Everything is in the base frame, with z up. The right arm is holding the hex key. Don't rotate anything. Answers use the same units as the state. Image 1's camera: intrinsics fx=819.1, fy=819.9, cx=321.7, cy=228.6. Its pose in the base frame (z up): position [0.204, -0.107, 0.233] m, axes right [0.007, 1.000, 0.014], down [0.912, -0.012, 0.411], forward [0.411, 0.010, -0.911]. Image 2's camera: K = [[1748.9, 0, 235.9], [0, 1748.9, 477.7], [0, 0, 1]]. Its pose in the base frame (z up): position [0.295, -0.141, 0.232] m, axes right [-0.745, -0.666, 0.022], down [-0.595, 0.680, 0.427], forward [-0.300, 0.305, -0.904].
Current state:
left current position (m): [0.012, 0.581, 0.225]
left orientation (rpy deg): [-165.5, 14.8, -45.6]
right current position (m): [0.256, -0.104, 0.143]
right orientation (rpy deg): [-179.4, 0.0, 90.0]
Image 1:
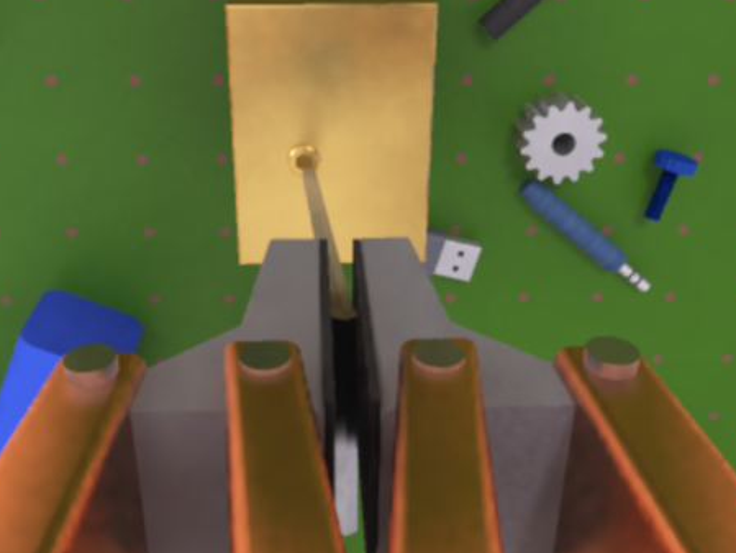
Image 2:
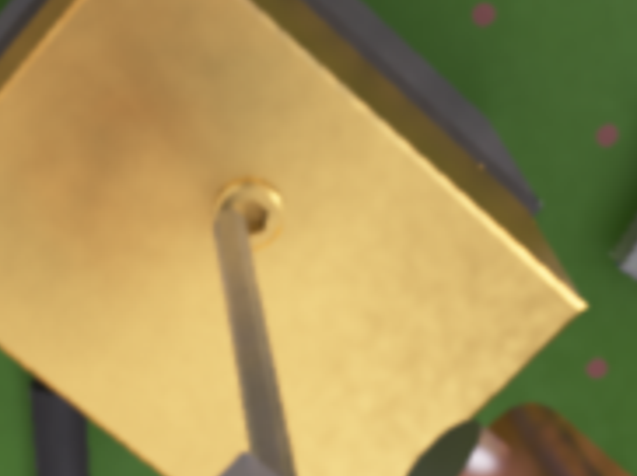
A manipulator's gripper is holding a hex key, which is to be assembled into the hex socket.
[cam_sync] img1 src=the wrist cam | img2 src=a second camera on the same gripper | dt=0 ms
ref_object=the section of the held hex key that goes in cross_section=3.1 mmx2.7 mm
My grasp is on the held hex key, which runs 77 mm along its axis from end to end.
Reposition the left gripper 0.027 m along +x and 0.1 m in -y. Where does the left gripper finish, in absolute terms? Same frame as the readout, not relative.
[0.039, 0.481, 0.225]
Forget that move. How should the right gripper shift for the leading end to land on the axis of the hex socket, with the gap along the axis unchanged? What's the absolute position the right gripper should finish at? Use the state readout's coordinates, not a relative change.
[0.254, -0.105, 0.143]
